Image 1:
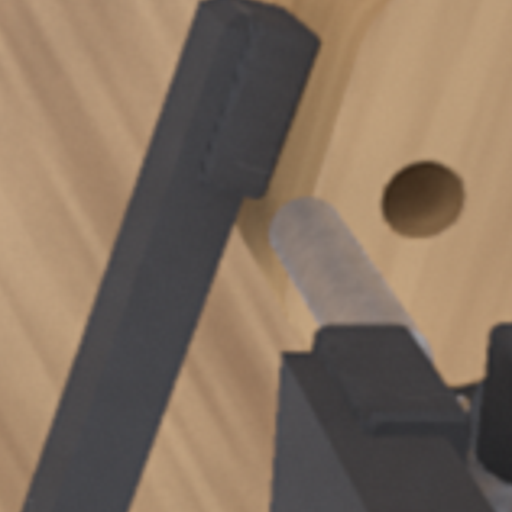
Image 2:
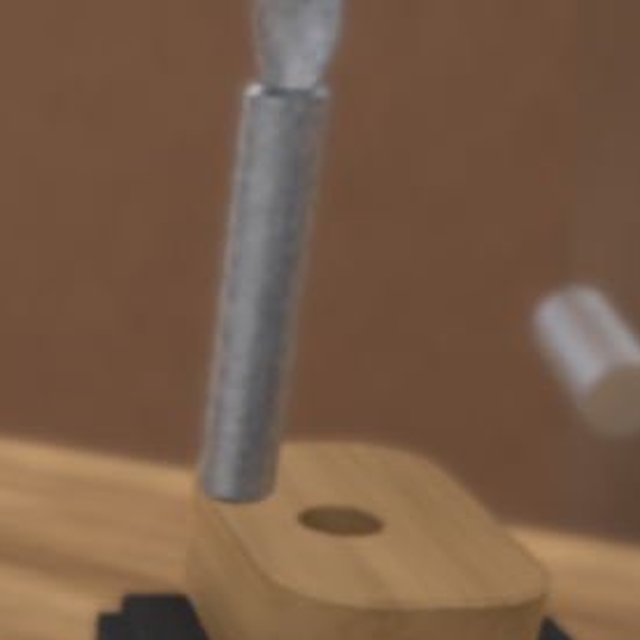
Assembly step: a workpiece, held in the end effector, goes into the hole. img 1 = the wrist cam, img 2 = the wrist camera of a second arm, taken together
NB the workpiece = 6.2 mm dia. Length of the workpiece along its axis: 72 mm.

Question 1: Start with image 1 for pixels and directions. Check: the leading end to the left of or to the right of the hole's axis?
left
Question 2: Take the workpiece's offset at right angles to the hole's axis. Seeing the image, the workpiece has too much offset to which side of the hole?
The left
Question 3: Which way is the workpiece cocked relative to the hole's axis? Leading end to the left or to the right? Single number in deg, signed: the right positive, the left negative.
0
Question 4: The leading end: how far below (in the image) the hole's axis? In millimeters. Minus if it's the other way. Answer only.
+1.4
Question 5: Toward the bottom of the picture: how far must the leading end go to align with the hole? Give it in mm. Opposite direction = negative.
-1.4
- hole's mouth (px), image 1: x=423, y=201
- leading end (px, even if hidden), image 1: x=304, y=228
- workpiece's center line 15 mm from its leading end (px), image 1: x=341, y=287
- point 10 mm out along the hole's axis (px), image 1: x=453, y=238
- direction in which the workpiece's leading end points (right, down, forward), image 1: [0.05, -0.38, 0.92]
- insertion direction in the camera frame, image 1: [0.05, -0.39, 0.92]
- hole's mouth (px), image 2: x=340, y=519
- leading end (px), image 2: x=235, y=493
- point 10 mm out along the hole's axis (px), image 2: x=359, y=408
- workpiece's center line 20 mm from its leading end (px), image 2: x=266, y=251
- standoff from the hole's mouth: 3.9 mm
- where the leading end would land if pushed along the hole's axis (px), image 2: x=229, y=536
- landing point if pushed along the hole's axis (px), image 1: x=295, y=214
